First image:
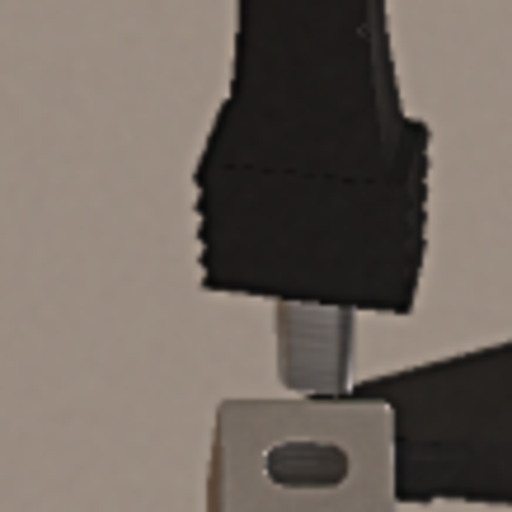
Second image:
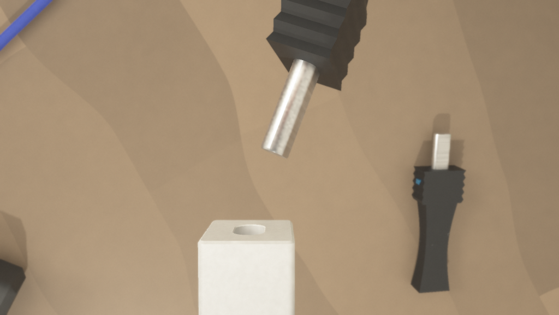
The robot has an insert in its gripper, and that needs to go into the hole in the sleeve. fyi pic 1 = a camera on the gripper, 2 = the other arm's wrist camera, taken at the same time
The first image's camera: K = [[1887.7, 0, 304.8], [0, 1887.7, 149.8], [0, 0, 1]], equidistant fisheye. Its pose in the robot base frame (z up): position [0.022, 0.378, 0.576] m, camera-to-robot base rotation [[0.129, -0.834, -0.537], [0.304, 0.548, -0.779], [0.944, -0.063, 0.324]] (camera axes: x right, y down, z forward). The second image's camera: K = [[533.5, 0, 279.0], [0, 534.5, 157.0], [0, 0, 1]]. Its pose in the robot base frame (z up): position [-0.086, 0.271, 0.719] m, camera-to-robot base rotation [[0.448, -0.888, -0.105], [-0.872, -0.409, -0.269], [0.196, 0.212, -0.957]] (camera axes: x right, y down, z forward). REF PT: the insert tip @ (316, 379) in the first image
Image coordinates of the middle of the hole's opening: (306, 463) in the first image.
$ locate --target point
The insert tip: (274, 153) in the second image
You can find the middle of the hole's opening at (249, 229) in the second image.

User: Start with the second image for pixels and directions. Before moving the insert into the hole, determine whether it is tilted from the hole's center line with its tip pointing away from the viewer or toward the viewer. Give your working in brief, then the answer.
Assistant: If it were straight, the insert would be seen about 87° from end-on
It's seen about 93° from end-on
Its tail end leans 93 - 87 = 6° away from the viewer, so its tip points toward the viewer
Answer: toward
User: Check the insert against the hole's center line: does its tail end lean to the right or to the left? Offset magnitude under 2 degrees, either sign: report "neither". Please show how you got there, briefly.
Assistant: Tip at (274, 153)
20 mm back along its center line: (317, 40)
If it were straight, that would be at (274, 29)
The difference has a component of 43.8 px to the right
At about 6.1 px/mm, that's 43.8 / 6.1 = 7.2 mm
Its tail end leans asin(7.2 / 20) = 21° that way, so its tip points to the left
Answer: right
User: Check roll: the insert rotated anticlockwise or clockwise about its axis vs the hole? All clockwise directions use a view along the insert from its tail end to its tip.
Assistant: clockwise
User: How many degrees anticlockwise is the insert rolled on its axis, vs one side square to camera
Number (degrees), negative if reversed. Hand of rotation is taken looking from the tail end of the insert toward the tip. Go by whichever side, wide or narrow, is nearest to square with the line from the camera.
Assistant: -14
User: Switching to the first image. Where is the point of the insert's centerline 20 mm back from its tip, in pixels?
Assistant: (314, 225)
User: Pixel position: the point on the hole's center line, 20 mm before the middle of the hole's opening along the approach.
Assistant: (327, 388)
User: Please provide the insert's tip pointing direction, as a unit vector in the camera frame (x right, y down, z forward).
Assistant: [0.01, 0.78, 0.63]
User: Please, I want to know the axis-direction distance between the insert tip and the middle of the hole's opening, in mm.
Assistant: 12.5
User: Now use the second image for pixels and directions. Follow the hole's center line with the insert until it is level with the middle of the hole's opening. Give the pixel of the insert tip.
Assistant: (274, 229)
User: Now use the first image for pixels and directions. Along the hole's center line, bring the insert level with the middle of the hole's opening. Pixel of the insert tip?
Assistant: (304, 427)
